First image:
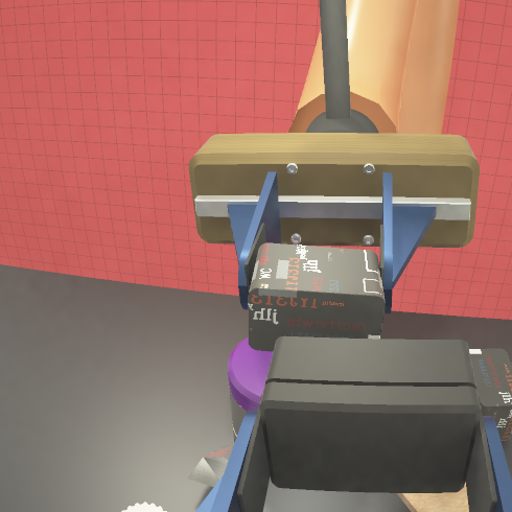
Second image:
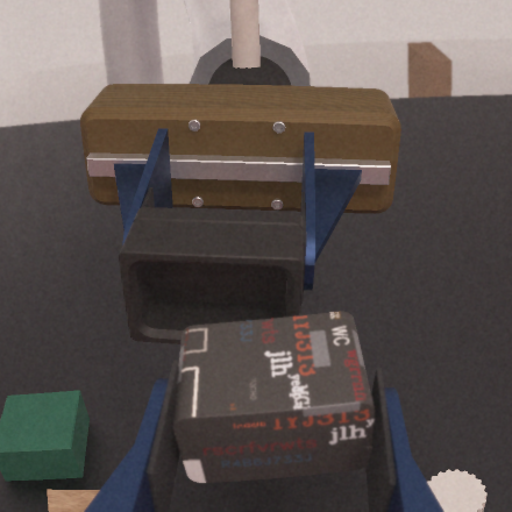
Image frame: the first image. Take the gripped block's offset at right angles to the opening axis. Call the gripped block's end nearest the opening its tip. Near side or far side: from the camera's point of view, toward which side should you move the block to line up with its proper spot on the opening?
Far side
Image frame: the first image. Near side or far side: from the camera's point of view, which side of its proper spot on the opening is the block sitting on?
Near side
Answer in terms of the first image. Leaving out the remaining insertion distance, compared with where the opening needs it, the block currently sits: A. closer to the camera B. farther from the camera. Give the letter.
A
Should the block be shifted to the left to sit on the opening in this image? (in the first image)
No
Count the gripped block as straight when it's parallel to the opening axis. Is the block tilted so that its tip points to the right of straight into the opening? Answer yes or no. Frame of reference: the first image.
yes
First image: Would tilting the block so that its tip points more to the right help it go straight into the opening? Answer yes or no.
no
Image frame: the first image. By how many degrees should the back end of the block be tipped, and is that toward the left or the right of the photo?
5°, toward the right.
